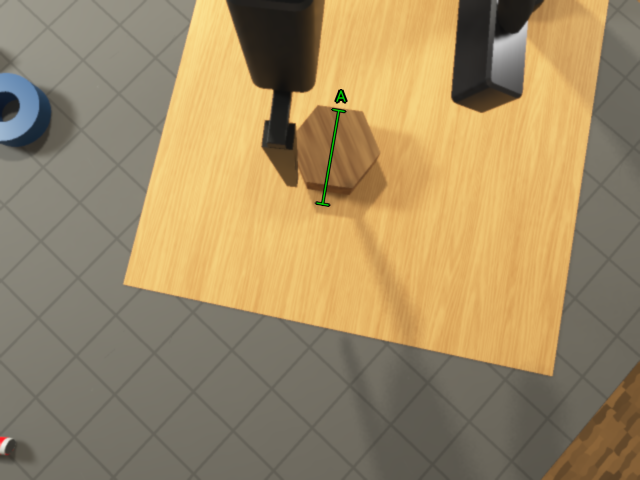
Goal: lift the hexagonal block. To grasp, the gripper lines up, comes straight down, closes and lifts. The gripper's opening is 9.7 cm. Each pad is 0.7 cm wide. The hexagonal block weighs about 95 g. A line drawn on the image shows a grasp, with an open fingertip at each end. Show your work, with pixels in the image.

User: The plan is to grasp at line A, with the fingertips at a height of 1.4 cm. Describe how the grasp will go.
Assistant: Open fingertips: [322, 204] and [338, 110]
Way in: clear.
The fingers overlap it by 1.7 cm from their tips.
Width at the pads: 7.5 cm
Once gripped, the pads press on it head-on.
Weight: about 95 g
Center of mass: [334, 151], 0.2 cm horizontally from the middle of where it's gripped
The pads can hold that.
Answer: It's held firmly, and lifts cleanly.
